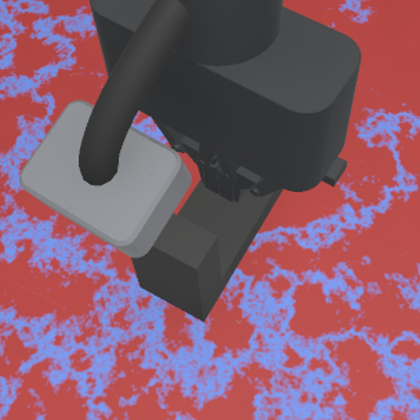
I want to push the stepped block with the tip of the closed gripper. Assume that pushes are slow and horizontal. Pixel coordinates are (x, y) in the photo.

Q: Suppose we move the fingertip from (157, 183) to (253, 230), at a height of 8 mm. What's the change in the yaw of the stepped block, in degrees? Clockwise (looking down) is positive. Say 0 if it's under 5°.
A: 61
